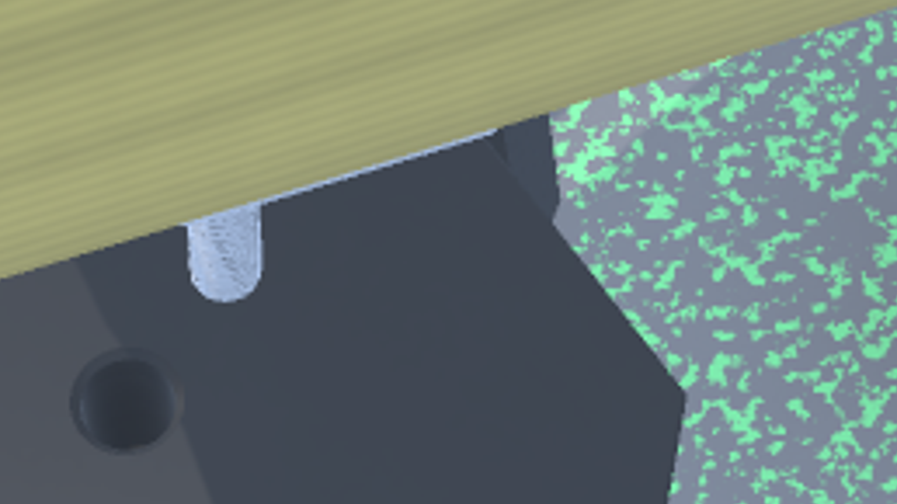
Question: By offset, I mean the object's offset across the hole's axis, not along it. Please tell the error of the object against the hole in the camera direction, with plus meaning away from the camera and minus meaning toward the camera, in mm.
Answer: +1.2 mm
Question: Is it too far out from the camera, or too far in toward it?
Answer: Too far out from the camera, 1.2 mm.
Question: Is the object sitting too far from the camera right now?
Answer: Yes
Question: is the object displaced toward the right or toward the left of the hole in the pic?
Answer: toward the right
